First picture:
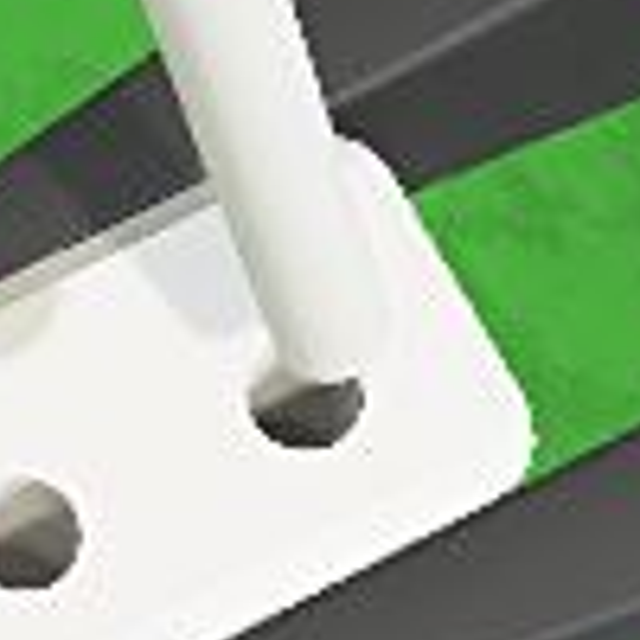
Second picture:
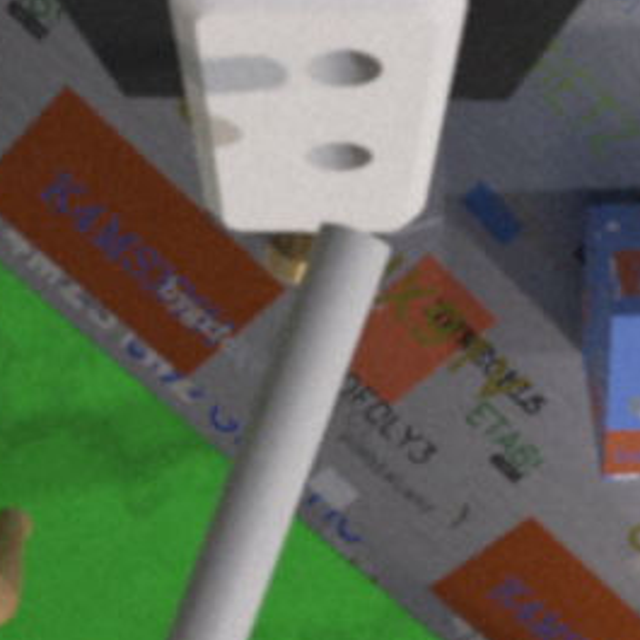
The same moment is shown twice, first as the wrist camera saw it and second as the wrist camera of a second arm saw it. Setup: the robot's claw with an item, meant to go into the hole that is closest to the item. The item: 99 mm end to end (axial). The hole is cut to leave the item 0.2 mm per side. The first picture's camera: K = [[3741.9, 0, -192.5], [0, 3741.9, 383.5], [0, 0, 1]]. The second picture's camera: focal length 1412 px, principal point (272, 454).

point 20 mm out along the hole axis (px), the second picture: (341, 274)
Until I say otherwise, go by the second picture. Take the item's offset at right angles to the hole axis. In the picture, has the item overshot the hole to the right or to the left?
It has overshot to the right.
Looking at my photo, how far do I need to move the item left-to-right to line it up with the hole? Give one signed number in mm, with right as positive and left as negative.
-1 mm
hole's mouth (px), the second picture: (344, 69)
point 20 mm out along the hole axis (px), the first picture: (339, 285)
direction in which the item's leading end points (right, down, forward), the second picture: [0.35, -0.94, 0.07]
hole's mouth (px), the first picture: (304, 394)
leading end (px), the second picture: (354, 237)
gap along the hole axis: 16 mm
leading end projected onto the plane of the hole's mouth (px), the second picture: (356, 72)
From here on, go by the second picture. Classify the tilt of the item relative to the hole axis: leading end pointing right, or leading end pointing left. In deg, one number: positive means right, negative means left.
20
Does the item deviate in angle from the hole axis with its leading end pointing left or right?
right
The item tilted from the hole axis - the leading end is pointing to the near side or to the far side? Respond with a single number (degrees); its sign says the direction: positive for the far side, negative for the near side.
-8
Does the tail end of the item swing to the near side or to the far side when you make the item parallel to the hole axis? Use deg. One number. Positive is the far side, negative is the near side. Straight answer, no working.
-8
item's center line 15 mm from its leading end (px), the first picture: (280, 182)
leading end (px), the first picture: (331, 330)
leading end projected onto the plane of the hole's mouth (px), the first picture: (303, 415)
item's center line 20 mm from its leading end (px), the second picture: (277, 444)
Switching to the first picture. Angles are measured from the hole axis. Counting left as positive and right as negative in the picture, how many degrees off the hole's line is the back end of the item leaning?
19°
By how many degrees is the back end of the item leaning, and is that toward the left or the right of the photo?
19°, toward the left.
